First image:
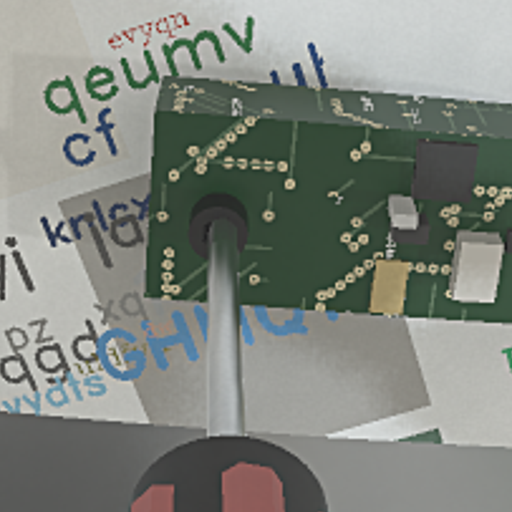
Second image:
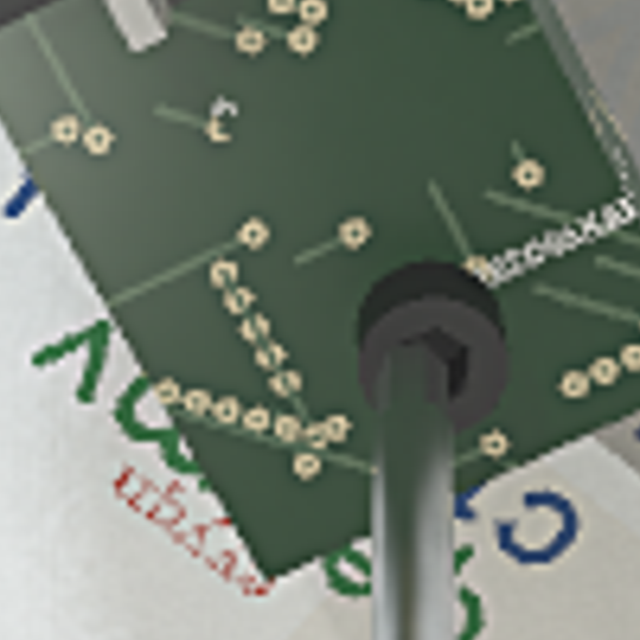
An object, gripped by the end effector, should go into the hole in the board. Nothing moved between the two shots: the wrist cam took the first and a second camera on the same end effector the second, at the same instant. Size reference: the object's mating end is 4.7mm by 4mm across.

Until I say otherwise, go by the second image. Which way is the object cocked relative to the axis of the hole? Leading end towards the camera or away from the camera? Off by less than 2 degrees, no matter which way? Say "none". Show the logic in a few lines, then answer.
Leading end at (411, 371)
30 mm back along its center line: (414, 576)
If it were straight, that would be at (428, 584)
The difference has a component of 9.7 px towards the camera
At about 15.93 px/mm, that's 9.7 / 15.93 = 0.6 mm
Its back end leans asin(0.6 / 30) = 1° that way, so its leading end points away from the camera
Final answer: none
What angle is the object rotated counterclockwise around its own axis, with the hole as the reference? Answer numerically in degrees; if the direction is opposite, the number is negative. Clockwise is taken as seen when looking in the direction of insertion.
-16
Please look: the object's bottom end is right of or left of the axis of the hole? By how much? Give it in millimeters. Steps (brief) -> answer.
Leading end at (411, 371), hole at (433, 368)
Gap along the axis ≈ 0.6 mm
Pushed straight in, it lands at (411, 368)
Its miss has a component of 21.9 px left
Scale that way ≈ 15.53 px/mm
Offset = 21.9 / 15.53 = 1.4 mm
Final answer: Left, 1.4 mm
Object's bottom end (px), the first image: (222, 229)
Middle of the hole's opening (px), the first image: (218, 234)
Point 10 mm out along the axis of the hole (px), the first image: (216, 259)
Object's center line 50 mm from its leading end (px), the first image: (225, 376)
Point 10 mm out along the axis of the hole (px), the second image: (439, 432)
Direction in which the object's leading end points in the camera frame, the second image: [0.00, -0.36, 0.93]
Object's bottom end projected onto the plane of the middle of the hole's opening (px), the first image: (222, 228)
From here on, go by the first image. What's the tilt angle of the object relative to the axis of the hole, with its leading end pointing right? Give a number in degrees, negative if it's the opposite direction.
-2
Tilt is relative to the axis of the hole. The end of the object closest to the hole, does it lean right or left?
It leans left.
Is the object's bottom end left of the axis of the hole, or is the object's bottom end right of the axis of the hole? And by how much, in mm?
Right, 0.7 mm
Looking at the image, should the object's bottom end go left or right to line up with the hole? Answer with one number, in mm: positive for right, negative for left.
-0.7
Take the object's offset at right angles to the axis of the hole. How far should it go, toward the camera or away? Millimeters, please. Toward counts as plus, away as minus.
-1.2 mm
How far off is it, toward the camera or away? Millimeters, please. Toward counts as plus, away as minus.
+1.2 mm
